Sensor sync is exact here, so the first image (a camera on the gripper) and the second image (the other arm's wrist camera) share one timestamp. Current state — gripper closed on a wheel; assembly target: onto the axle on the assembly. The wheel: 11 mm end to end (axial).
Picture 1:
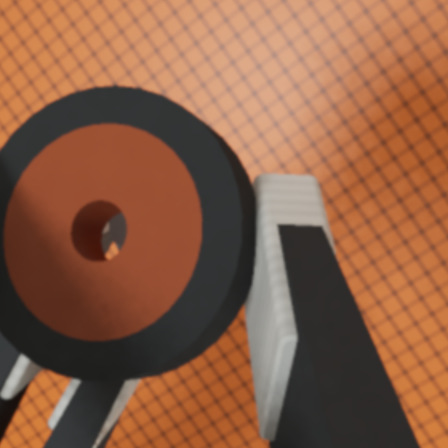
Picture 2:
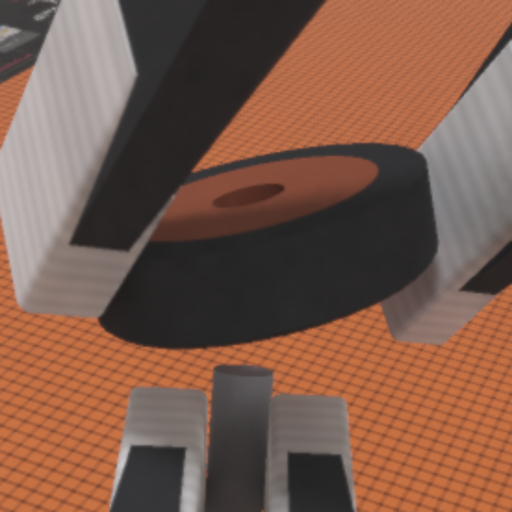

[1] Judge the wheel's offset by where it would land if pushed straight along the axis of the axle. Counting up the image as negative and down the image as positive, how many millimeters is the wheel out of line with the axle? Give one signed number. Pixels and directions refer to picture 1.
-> +4.2 mm

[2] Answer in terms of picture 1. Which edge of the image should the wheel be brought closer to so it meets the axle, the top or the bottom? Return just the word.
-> top

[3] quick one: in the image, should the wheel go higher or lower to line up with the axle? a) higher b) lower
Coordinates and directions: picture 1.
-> a

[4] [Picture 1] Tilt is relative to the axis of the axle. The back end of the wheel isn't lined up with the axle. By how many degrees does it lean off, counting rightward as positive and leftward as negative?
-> -21°

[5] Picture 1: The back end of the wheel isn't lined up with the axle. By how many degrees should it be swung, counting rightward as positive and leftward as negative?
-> +21°
